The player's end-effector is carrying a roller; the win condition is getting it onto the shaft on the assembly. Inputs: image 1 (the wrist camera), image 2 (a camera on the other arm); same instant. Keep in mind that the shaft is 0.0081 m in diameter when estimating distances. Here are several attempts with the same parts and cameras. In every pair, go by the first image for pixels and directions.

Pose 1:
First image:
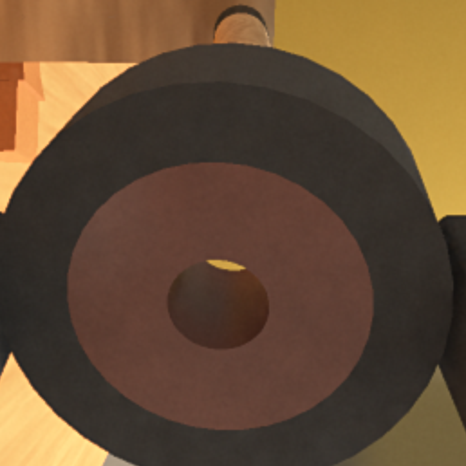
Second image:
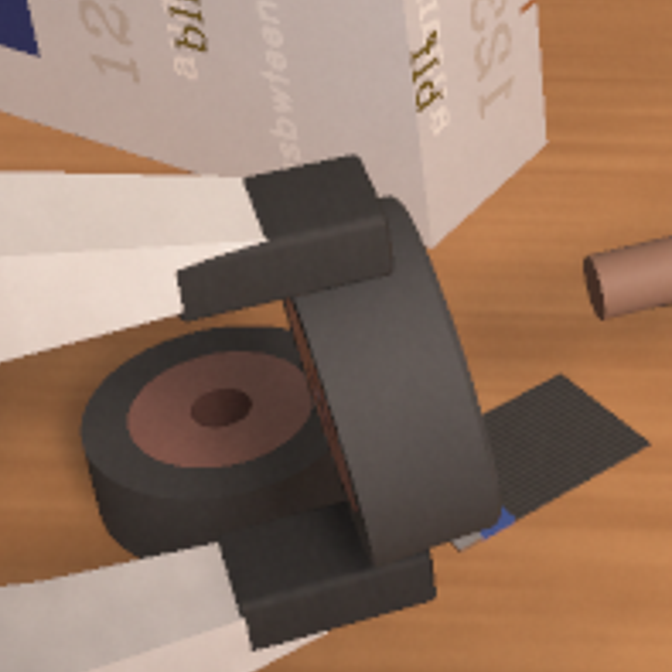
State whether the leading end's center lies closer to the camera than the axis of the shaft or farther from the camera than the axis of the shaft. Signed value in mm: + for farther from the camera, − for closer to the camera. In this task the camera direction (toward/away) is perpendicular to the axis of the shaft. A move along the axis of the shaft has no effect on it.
3.7
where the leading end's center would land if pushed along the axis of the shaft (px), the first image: (231, 166)
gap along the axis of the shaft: 19.4 mm

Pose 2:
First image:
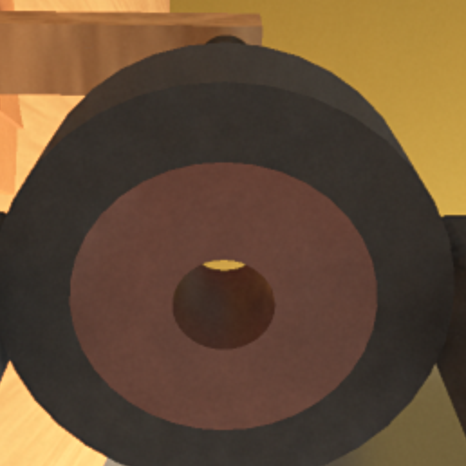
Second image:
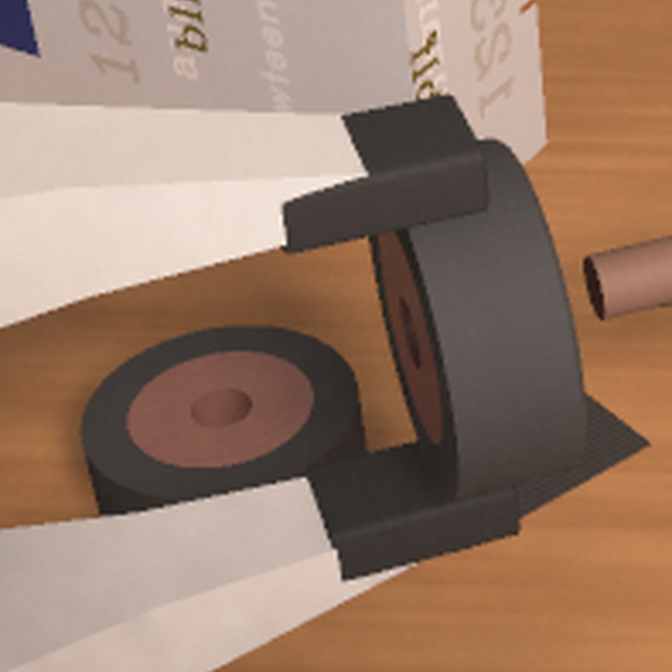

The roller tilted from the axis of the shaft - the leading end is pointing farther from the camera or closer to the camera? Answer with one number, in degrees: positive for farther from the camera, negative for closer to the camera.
0

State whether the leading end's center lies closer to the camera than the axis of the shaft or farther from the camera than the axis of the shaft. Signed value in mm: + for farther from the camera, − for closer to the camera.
0.0
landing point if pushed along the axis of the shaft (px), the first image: (224, 203)
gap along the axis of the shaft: 7.4 mm

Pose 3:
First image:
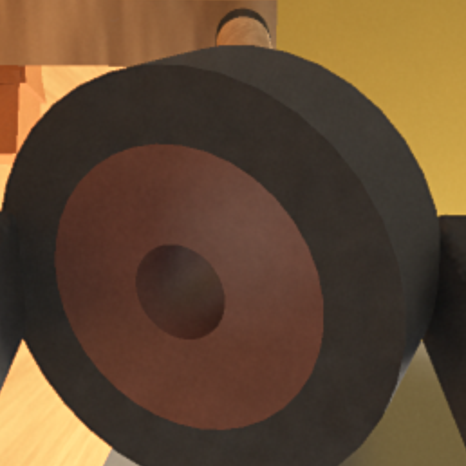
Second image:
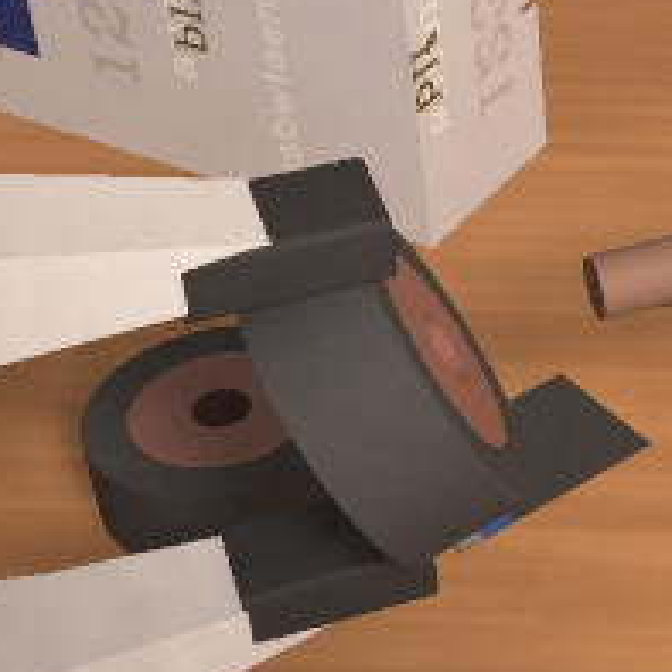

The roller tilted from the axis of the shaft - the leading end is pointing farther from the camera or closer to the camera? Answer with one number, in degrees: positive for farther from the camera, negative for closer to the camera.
7

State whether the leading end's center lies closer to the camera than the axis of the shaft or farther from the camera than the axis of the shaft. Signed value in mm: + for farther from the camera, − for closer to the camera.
3.5
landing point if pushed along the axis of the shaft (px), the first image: (244, 171)
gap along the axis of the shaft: 19.3 mm

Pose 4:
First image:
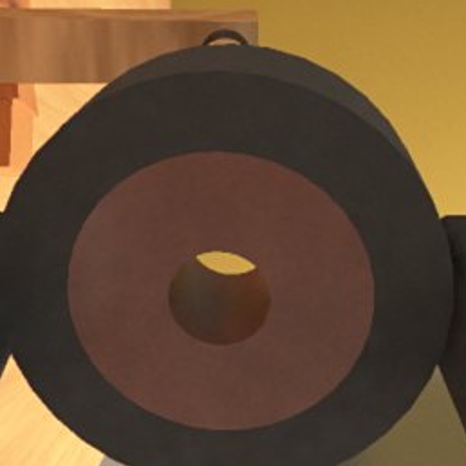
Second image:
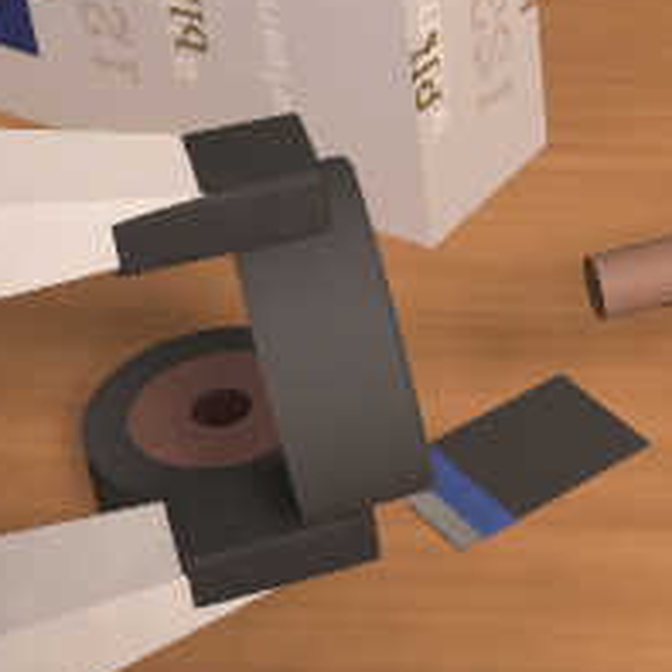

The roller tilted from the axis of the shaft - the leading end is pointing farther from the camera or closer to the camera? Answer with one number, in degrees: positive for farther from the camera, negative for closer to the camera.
4

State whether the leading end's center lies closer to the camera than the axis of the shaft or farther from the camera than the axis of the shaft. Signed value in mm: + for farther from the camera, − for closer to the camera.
-1.9
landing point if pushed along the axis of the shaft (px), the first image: (230, 156)
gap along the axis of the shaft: 24.2 mm
